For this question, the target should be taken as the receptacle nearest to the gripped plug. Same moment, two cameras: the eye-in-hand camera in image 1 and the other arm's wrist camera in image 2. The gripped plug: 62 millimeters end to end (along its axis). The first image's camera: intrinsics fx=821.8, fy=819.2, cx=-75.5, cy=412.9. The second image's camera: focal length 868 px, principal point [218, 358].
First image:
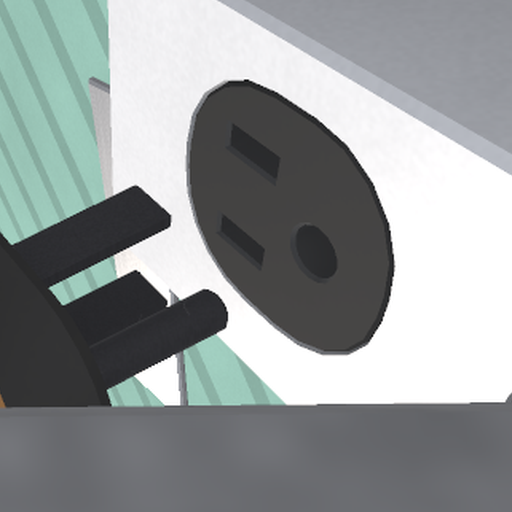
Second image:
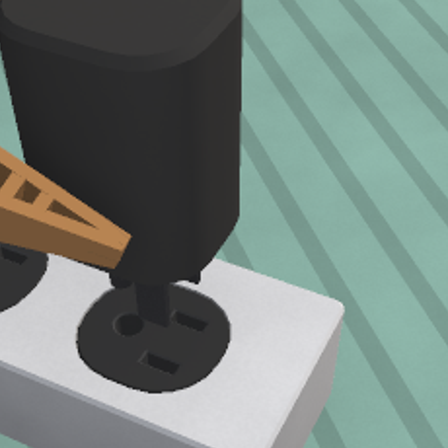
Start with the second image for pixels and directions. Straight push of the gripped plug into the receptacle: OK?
Yes. It's lined up and straight, so push it straight in.
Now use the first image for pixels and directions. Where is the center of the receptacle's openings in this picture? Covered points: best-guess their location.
[275, 223]
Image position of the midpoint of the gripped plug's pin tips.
[182, 274]
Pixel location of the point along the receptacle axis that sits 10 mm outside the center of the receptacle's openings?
[197, 262]
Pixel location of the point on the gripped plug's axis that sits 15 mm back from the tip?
[61, 336]
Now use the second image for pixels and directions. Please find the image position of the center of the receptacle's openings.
[153, 332]
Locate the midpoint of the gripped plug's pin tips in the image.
[147, 291]
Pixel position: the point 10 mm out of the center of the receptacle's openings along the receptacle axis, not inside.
[150, 300]
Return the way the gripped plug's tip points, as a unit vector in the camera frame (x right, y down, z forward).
[0.01, 0.63, 0.78]
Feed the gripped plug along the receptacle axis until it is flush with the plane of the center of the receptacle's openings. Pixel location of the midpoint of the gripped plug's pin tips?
[151, 331]
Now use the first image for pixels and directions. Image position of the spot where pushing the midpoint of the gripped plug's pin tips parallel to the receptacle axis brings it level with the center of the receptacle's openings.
[278, 226]
